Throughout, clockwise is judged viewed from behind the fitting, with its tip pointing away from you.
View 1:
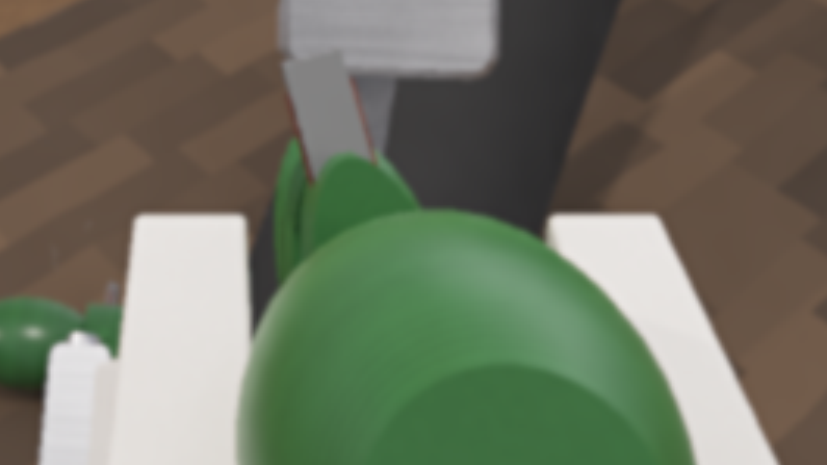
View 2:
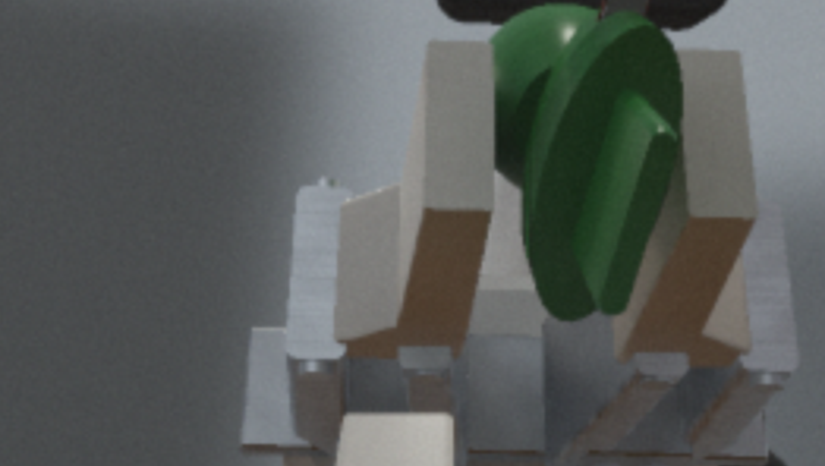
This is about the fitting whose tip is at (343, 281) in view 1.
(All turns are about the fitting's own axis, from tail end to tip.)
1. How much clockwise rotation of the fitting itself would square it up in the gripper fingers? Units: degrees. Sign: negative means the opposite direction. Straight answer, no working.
15

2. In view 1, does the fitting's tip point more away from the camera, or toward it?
away
